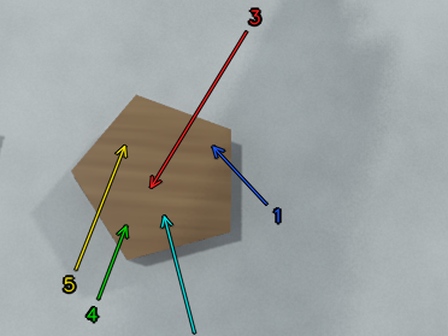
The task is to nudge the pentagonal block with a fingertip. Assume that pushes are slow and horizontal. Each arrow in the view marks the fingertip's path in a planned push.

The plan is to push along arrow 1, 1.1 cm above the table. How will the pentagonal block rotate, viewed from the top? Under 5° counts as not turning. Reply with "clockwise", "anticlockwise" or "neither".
anticlockwise
